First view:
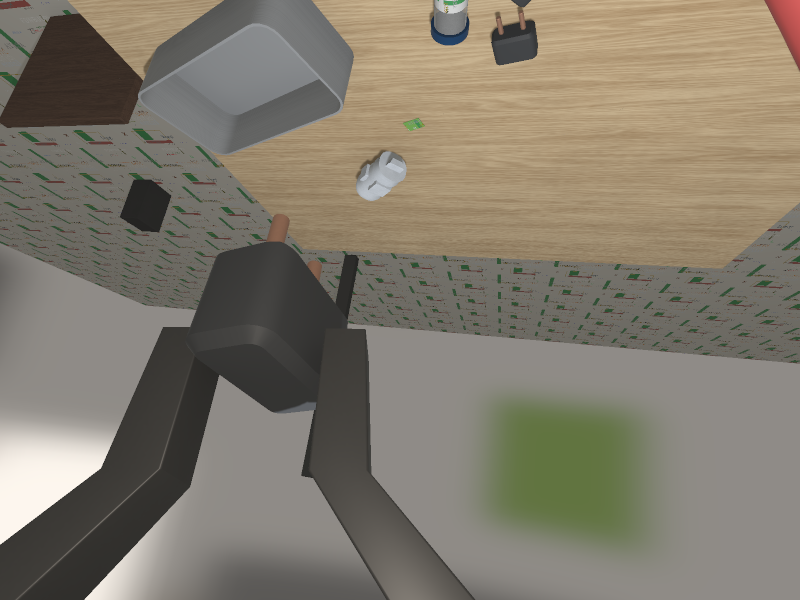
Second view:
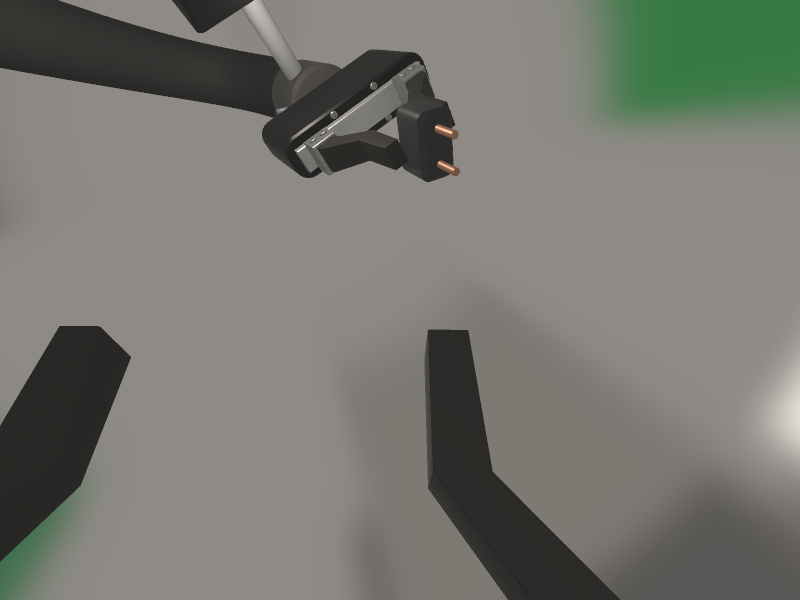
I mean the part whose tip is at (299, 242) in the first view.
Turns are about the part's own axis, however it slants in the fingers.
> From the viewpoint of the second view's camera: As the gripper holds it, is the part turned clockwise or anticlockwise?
clockwise
